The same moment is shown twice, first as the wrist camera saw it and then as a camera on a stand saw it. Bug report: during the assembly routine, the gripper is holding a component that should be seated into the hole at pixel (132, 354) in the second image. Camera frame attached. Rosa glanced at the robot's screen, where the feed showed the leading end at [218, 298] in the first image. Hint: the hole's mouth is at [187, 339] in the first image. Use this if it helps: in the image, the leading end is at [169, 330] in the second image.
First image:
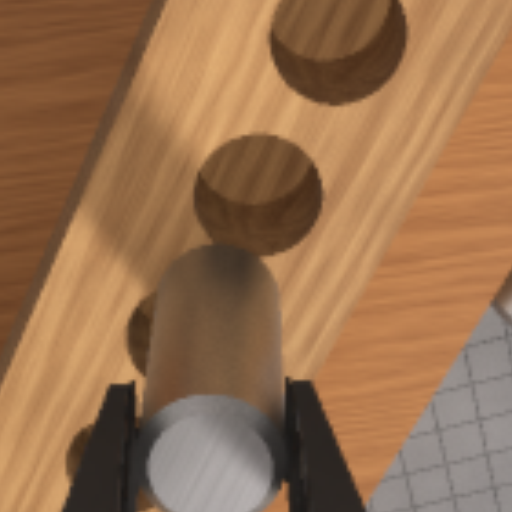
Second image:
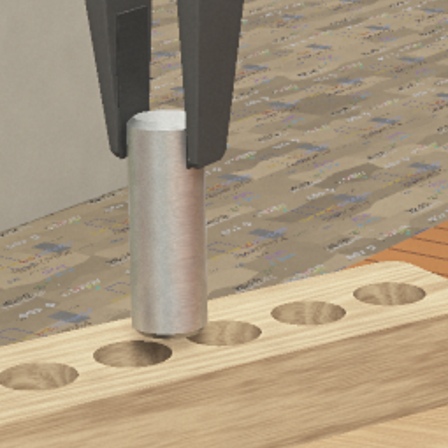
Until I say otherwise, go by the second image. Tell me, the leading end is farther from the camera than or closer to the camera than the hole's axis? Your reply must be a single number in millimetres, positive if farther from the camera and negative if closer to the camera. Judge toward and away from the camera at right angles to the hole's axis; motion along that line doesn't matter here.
5.1
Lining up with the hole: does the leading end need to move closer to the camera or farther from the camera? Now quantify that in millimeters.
closer, 5.1 mm
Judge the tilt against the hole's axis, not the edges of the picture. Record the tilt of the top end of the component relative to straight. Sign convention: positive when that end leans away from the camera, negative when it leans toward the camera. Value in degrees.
3°
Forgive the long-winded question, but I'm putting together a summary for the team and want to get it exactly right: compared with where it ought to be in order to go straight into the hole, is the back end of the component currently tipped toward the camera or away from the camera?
Away
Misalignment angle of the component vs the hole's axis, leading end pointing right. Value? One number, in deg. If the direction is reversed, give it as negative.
0
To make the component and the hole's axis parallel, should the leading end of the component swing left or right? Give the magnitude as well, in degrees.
0 degrees
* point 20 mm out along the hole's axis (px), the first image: [186, 394]
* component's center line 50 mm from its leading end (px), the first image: [211, 435]
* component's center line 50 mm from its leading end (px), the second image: [165, 152]
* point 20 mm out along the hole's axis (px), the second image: [130, 284]
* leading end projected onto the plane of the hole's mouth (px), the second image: [170, 346]
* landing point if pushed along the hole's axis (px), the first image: [218, 286]
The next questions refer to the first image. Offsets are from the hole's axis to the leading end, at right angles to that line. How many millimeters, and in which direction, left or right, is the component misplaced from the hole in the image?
5.5 mm, right
